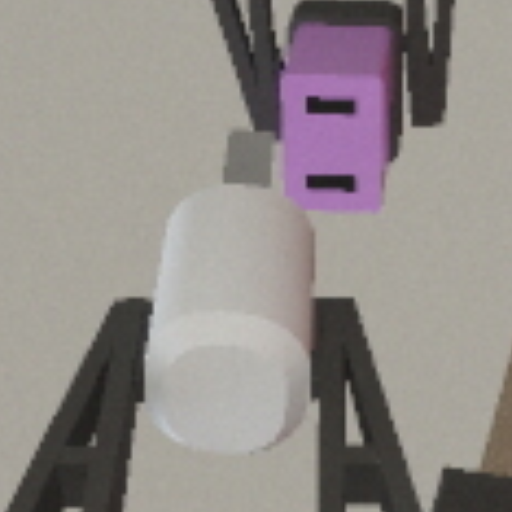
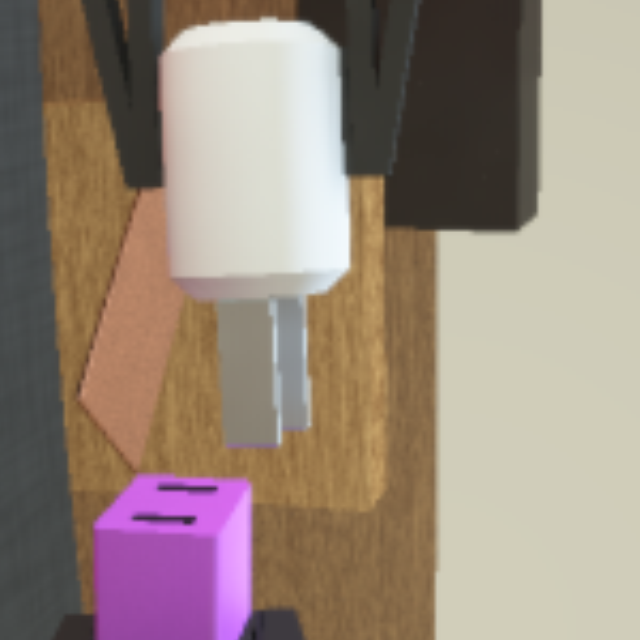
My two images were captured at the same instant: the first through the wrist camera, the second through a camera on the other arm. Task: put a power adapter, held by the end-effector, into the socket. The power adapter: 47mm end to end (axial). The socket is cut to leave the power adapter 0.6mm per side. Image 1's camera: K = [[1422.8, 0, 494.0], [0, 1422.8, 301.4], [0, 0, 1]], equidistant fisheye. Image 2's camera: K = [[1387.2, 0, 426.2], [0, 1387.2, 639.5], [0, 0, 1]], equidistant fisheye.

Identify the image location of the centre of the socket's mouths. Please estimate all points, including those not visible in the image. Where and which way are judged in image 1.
[332, 145]

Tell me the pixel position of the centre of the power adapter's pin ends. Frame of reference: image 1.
[248, 171]

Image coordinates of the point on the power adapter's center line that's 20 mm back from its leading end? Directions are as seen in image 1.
[239, 257]

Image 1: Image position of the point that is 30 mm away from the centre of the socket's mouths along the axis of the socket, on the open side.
[307, 256]

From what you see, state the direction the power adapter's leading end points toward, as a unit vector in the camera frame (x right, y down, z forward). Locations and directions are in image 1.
[-0.08, -0.63, 0.77]

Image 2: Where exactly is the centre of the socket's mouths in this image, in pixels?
[175, 503]

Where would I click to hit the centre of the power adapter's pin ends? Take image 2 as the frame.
[268, 438]

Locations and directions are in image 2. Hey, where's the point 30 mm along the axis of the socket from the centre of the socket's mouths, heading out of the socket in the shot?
[178, 250]

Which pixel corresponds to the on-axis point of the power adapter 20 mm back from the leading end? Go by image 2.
[260, 266]

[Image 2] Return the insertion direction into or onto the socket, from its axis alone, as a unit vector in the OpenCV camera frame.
[-0.06, 0.92, 0.38]

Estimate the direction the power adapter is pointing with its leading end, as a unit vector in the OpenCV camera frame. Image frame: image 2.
[0.03, 0.95, 0.30]

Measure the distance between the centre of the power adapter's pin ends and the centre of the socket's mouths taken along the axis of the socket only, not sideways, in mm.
8

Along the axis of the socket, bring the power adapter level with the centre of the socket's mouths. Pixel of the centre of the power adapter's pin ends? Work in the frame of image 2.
[267, 508]

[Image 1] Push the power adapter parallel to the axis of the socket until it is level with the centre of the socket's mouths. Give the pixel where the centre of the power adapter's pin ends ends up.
[257, 143]

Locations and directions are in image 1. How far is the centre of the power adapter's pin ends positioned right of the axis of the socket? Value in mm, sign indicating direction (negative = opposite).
-11

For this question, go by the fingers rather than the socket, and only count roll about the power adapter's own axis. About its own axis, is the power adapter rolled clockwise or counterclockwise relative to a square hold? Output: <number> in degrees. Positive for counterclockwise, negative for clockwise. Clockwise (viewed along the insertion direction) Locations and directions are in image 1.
-7

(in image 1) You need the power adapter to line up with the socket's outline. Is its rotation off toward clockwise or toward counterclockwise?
It's off toward clockwise.

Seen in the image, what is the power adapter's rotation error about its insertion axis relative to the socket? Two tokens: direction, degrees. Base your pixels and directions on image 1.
clockwise 7

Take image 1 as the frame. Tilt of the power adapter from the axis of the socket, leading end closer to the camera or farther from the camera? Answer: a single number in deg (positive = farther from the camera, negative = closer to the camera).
-3

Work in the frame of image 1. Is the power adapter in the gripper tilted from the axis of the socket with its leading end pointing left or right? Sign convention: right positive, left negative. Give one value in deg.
-6

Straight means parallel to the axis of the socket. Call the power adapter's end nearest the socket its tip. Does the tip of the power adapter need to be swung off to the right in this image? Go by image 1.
Yes.
